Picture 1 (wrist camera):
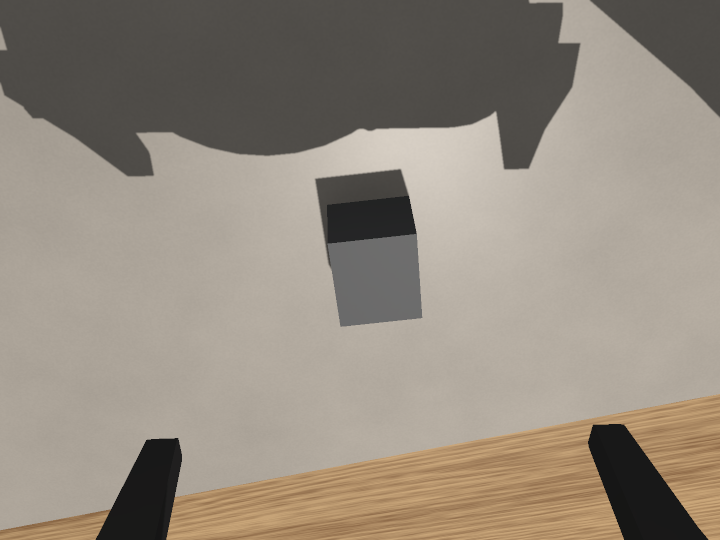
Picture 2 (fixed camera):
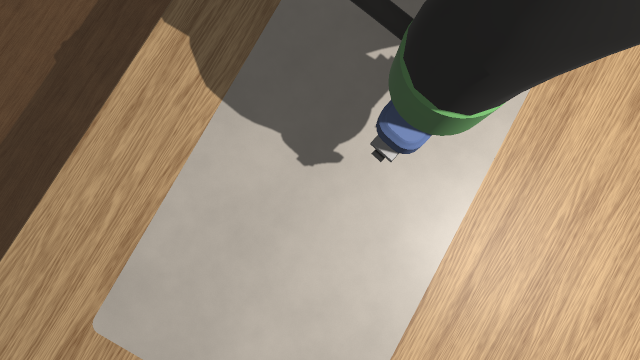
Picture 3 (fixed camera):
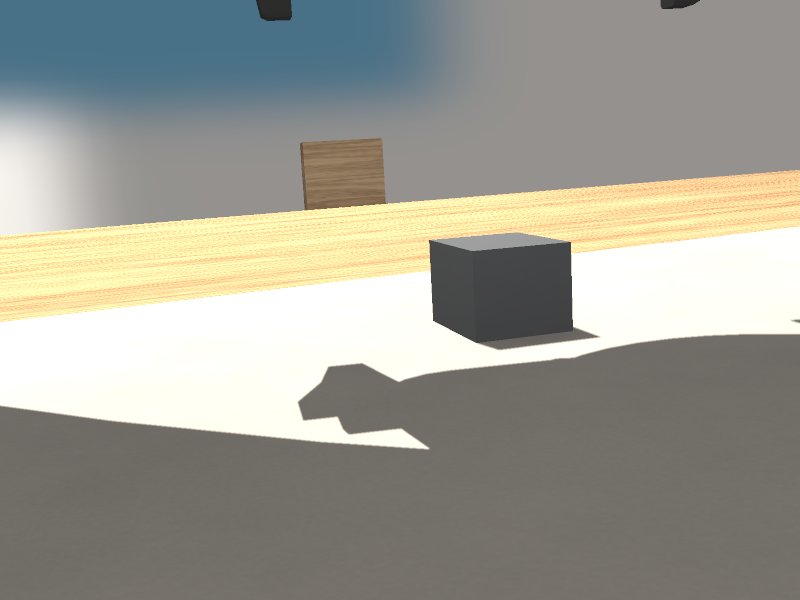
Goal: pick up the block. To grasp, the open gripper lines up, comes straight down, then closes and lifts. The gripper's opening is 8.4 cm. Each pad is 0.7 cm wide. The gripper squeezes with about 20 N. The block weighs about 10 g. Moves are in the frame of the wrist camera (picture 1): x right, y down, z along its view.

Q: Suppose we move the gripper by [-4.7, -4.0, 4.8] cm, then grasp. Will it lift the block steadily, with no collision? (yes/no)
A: no

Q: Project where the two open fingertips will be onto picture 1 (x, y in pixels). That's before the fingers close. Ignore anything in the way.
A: [50, 254] and [360, 247]

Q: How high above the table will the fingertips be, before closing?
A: 0.4 cm
